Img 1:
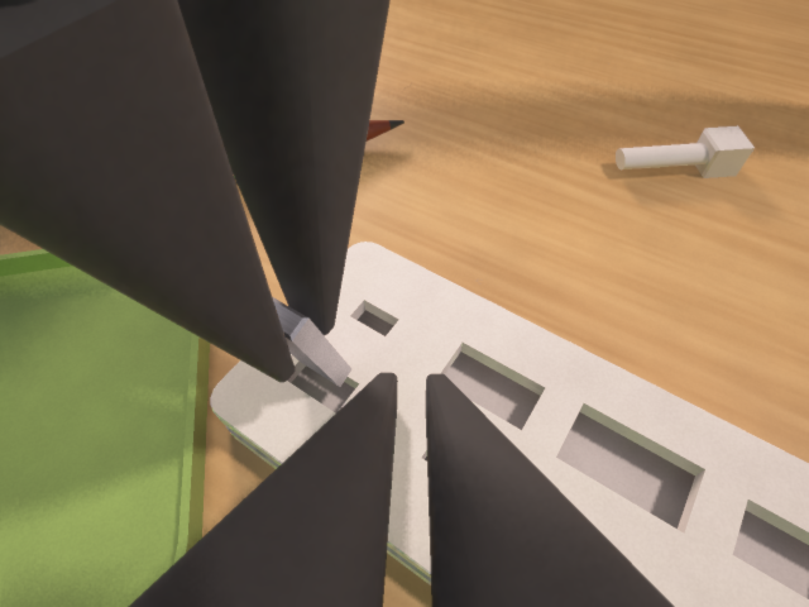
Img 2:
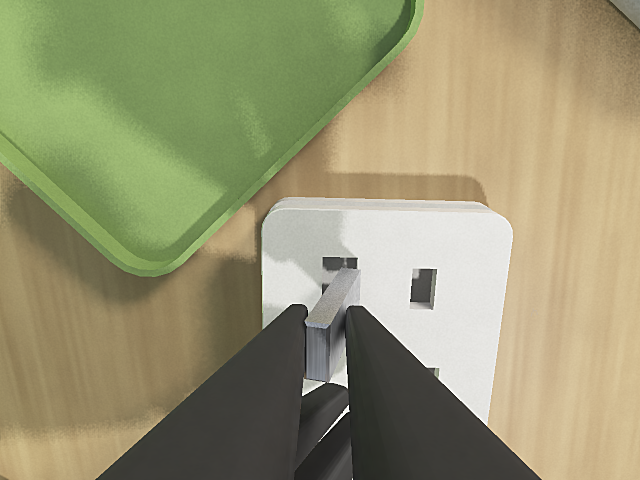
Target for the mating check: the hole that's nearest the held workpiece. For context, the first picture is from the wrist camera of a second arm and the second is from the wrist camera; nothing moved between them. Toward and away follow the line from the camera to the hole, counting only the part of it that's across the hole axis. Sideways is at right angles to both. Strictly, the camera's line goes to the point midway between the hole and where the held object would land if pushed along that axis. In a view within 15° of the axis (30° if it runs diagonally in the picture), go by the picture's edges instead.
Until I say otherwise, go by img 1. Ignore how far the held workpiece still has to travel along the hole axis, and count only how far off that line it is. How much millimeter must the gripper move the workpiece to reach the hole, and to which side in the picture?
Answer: 2.8 mm to the left

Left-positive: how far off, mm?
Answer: -2.8 mm

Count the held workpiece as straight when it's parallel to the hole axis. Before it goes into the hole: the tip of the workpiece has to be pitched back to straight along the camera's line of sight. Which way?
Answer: Toward the lens

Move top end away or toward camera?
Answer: away

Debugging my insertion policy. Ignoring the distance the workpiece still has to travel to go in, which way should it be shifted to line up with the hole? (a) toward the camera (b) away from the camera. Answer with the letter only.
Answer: a

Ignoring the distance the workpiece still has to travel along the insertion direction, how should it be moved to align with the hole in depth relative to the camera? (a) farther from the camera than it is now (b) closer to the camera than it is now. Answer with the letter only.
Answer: b

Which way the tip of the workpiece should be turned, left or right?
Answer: It should be turned to the left.
